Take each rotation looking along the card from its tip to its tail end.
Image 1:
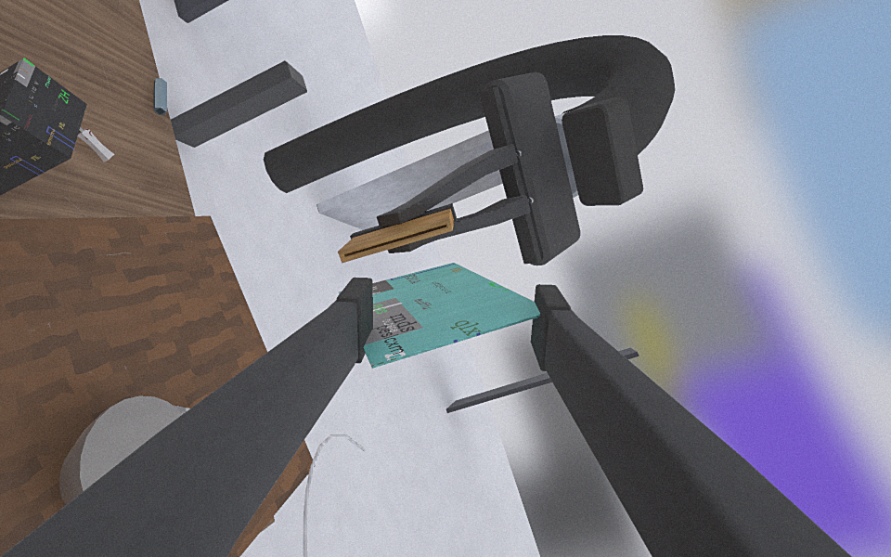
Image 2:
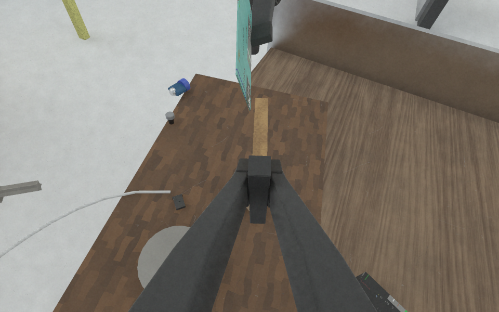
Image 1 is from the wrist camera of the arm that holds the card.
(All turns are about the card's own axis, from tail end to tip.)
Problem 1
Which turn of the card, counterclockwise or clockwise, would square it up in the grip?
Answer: counterclockwise
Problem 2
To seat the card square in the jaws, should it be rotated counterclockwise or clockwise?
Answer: counterclockwise
